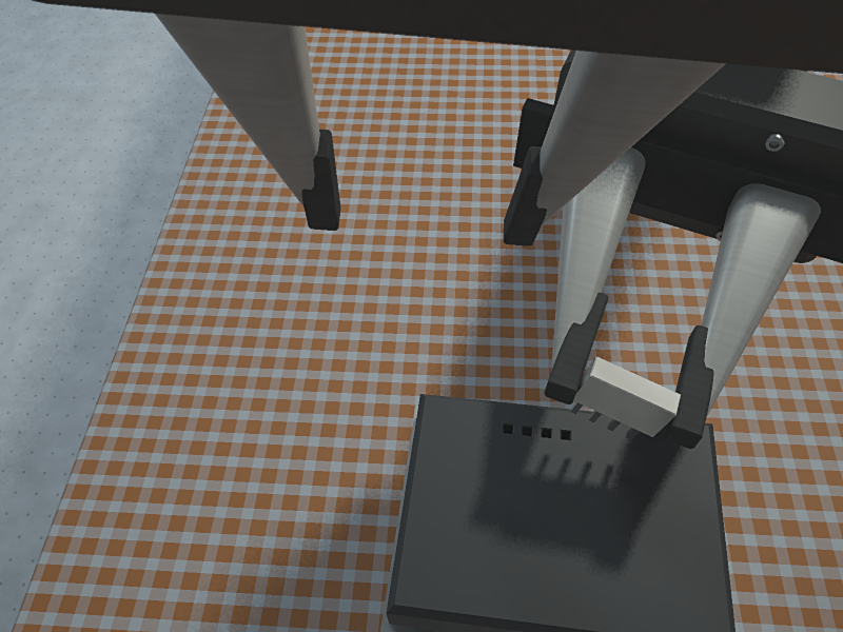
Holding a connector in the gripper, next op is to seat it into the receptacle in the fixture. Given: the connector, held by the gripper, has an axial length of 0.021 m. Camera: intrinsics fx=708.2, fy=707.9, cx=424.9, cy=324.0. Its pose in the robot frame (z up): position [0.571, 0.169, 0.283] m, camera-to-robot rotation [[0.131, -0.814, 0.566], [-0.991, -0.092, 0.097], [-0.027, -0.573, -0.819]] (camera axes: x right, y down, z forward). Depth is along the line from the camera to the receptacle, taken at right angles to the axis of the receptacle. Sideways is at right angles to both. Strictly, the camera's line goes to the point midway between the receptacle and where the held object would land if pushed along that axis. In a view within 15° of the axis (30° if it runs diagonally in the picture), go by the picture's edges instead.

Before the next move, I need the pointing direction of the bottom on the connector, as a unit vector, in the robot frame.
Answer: [0.00, 0.21, -0.98]

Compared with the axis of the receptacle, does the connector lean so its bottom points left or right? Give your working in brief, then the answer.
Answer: Bottom at (601, 423)
20 mm back along its center line: (634, 386)
If it were straight, that would be at (616, 383)
The difference has a component of 18.4 px right
At about 4.48 px/mm, that's 18.4 / 4.48 = 4.1 mm
Its tail end leans asin(4.1 / 20) = 12° that way, so its bottom points left
=> left

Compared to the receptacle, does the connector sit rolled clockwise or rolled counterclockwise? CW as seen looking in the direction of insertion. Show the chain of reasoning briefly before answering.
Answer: Across its bottom, its midline runs from (571, 409) to (631, 437)
Matched to the receptacle, that would run from (569, 416) to (632, 430)
So it's rolled about 15° clockwise
=> clockwise

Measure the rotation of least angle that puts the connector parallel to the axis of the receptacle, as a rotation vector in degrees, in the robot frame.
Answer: [-12, 0, 0]

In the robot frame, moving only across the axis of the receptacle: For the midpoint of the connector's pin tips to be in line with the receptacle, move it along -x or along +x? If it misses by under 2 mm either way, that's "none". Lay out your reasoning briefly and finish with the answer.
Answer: Move right ≈ -15.0 mm, along [-0.24, -0.97, 0.00]
Move farther from the camera ≈ -4.0 mm, along [0.97, -0.24, 0.00]
x: -15.0 × -0.24 + -4.0 × 0.97 = -0.3 mm
=> none

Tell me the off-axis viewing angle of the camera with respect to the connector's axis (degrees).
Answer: 35 degrees

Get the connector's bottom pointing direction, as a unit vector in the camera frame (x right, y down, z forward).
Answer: [-0.18, 0.54, 0.82]

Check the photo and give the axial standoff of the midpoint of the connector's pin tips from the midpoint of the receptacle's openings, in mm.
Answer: 8.0 mm

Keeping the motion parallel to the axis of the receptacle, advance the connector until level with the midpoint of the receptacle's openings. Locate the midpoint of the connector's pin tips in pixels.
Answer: (595, 437)
